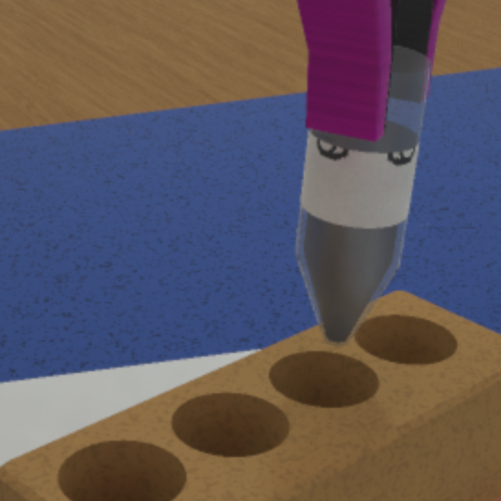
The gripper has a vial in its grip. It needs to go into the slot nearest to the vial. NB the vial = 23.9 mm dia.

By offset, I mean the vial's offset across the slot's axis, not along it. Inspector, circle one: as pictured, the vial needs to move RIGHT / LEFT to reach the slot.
Left
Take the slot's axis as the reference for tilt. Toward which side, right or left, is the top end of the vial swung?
right
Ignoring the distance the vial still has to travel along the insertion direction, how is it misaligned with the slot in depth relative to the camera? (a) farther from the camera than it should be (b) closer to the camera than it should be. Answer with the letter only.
a
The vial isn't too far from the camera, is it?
Yes, it is.
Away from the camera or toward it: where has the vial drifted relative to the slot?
Away from it
